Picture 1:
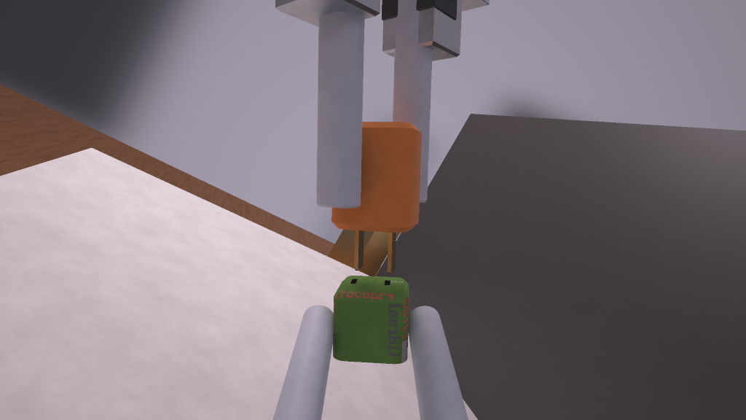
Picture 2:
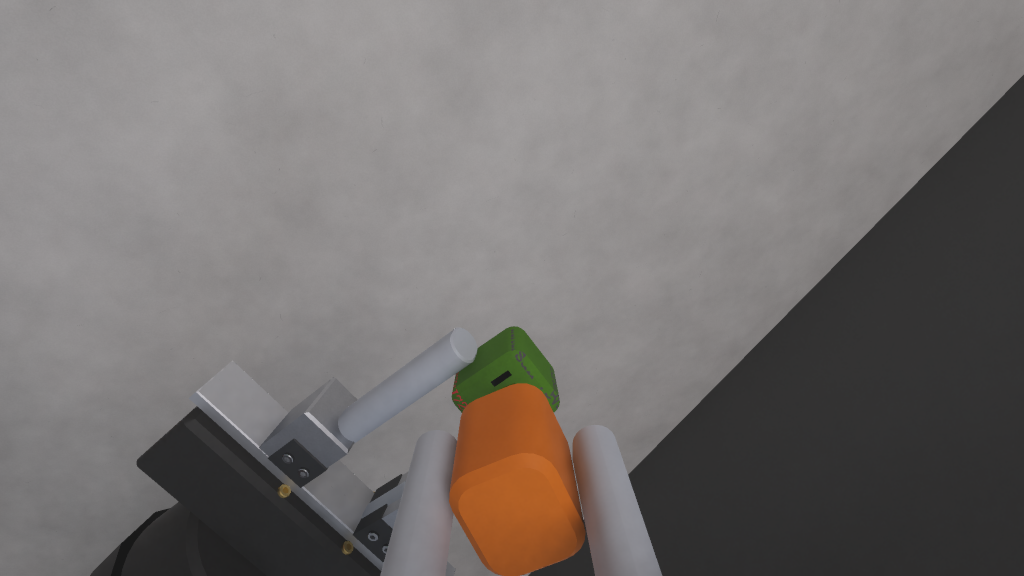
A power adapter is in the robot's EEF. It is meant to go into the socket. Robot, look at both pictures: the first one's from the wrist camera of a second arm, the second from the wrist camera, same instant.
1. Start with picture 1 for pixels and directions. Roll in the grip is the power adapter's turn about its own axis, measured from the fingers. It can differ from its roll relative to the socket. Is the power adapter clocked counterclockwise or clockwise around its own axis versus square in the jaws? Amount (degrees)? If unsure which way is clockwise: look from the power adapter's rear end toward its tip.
counterclockwise, 23 degrees
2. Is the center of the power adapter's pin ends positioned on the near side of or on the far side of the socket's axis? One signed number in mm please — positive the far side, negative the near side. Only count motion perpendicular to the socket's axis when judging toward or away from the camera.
-0.7
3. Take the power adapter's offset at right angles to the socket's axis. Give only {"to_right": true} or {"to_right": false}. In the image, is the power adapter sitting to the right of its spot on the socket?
{"to_right": true}
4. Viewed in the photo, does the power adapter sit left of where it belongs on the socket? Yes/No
No
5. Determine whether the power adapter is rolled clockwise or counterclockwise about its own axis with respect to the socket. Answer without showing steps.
clockwise
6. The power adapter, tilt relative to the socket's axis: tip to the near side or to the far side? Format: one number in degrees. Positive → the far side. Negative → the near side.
0
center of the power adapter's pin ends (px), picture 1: [374, 270]
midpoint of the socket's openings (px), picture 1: [370, 281]
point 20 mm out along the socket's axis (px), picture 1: [372, 229]
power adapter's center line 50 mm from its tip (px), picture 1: [378, 136]
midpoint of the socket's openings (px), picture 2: [513, 393]
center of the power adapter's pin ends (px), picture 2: [514, 404]
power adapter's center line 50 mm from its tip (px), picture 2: [517, 512]
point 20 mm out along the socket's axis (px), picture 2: [514, 426]
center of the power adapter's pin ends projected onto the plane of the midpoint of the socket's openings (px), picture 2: [514, 397]
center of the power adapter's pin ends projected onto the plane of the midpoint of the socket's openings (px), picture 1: [374, 282]
